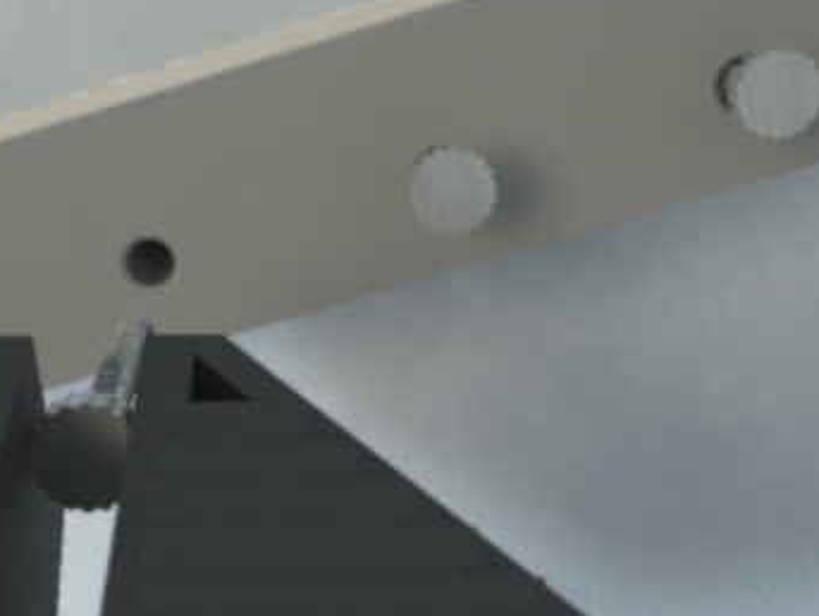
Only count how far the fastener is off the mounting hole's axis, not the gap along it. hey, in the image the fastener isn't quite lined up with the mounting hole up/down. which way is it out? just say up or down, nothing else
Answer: down

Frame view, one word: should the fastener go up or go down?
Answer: up

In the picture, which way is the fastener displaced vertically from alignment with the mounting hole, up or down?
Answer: Down

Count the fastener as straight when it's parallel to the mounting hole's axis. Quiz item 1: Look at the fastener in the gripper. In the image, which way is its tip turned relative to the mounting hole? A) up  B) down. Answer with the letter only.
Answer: A

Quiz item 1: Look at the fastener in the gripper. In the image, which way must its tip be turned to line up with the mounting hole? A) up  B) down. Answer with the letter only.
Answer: B

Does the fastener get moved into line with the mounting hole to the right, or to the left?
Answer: left

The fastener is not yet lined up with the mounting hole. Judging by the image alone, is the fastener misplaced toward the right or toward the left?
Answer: Toward the right
